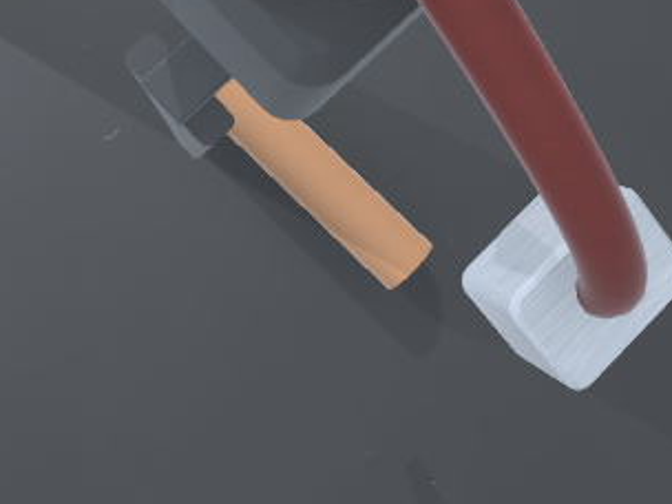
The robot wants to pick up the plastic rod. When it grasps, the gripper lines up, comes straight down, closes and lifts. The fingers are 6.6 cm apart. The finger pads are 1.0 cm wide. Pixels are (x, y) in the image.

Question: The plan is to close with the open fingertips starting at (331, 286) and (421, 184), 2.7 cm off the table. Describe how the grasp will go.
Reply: It slips out of the fingers as they lift.
